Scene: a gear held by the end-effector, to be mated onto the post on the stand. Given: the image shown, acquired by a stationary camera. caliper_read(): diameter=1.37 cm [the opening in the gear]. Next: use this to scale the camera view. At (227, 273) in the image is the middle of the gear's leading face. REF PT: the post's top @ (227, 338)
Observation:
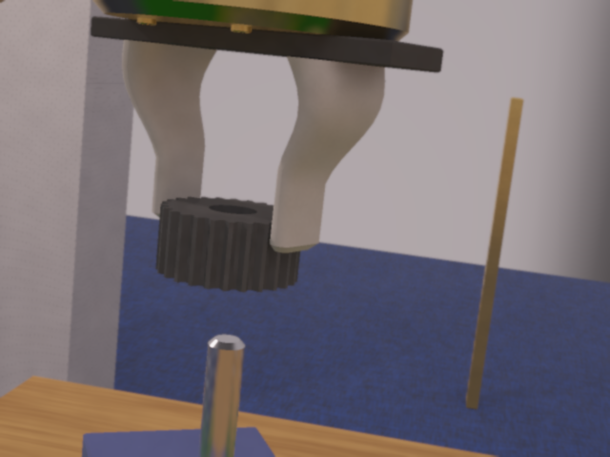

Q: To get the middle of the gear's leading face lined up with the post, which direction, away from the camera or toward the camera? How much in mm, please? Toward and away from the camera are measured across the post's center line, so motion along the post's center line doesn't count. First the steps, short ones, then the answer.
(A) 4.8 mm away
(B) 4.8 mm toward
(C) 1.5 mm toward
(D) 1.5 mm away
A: Bottom at (227, 273), post at (227, 338)
Gap along the axis ≈ 18.8 mm
Pushed straight on, it lands at (221, 336)
Its miss has a component of 1.6 px away from the camera
Scale that way ≈ 1.07 px/mm
Offset = 1.6 / 1.07 = 1.5 mm
Answer: C
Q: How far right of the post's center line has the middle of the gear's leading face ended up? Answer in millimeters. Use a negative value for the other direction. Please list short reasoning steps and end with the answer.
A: Bottom at (227, 273), post at (227, 338)
Gap along the axis ≈ 18.8 mm
Pushed straight on, it lands at (221, 336)
Its miss has a component of 6.3 px left
Scale that way ≈ 3.5 px/mm
Offset = 6.3 / 3.5 = 1.8 mm
Answer: -1.8
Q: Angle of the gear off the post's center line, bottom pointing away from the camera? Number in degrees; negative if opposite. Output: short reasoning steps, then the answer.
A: If it were straight, the gear would be seen about 76° from end-on
It's seen about 76° from end-on
Its back end leans 76 - 76 = 0°
Answer: 0
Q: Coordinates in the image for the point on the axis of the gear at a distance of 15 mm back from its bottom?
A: (231, 221)
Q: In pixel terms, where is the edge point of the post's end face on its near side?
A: (226, 342)
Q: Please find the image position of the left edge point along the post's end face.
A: (214, 337)
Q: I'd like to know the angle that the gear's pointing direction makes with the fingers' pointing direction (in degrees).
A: 0°
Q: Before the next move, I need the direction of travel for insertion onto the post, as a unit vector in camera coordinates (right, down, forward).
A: [-0.11, 0.98, 0.18]
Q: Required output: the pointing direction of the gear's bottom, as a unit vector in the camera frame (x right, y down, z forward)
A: [-0.11, 0.98, 0.18]
